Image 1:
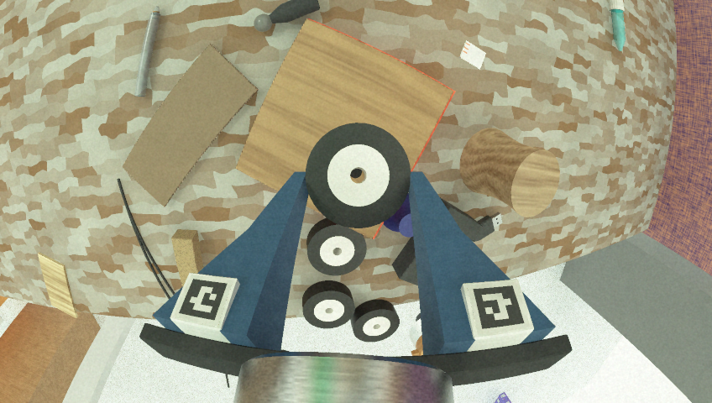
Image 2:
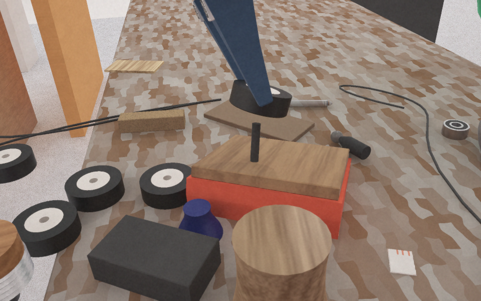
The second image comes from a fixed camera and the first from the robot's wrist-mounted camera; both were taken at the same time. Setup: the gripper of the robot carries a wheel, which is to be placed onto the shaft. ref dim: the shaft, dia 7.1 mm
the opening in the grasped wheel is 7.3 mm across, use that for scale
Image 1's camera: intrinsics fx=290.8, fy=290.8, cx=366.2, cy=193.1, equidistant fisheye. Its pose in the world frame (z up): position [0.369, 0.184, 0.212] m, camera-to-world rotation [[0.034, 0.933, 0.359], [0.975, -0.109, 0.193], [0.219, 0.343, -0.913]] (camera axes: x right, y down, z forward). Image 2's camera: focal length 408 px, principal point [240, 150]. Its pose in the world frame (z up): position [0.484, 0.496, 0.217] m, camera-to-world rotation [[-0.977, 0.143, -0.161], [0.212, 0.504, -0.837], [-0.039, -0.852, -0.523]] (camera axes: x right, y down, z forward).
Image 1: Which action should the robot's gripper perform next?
Swing the wheel's back end 5 deg left and 11 deg down in the image, pivoting on its leading end. Shift the wheel 2 mm left. Then guide it straight on.
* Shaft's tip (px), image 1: [355, 171]
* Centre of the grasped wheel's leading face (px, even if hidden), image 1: [357, 175]
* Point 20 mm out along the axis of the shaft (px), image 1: [352, 178]
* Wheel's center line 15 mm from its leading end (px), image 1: [358, 175]
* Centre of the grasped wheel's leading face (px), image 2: [257, 108]
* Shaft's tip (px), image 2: [256, 123]
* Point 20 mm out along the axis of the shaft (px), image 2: [257, 99]
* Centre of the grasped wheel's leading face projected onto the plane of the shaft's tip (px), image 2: [256, 123]
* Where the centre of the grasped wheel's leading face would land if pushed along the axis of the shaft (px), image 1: [358, 171]
